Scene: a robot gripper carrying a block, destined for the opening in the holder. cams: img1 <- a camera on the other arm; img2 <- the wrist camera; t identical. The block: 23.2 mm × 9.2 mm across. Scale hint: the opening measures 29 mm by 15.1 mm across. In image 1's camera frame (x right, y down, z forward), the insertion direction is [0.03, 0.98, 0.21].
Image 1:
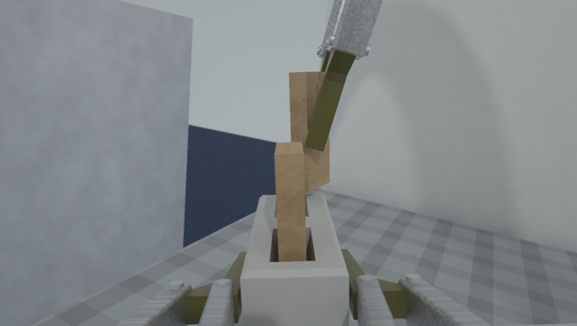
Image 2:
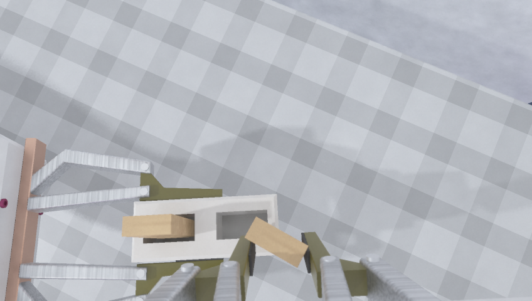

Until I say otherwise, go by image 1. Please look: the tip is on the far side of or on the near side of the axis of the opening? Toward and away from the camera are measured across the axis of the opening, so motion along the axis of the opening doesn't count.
far side

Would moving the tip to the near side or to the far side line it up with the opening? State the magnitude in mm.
near side, 19 mm

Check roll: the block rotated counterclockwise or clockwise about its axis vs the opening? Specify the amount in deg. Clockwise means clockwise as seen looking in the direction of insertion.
clockwise, 32 degrees

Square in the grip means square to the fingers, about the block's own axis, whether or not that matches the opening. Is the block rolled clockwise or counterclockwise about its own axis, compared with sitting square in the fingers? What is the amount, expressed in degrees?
clockwise, 32 degrees

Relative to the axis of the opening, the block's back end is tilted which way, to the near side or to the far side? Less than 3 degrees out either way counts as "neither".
neither

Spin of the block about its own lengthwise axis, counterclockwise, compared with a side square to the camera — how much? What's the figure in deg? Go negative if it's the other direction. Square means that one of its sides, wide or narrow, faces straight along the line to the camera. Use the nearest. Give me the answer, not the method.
-29

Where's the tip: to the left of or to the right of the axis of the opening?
right
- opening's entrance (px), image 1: (291, 206)
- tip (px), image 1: (311, 186)
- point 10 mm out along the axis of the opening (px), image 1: (290, 185)
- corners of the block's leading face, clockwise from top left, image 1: (292, 190), (314, 179), (329, 181), (308, 193)
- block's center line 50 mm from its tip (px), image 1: (309, 87)
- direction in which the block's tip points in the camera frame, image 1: [0.03, 0.98, 0.21]
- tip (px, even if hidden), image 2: (276, 242)
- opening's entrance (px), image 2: (242, 224)
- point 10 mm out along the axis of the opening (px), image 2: (240, 223)
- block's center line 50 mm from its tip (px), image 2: (276, 241)
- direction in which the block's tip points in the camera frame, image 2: [0.03, 0.26, 0.97]
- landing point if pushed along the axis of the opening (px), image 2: (277, 242)
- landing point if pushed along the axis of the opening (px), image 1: (311, 193)

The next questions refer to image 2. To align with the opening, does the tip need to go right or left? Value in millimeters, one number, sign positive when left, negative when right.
20
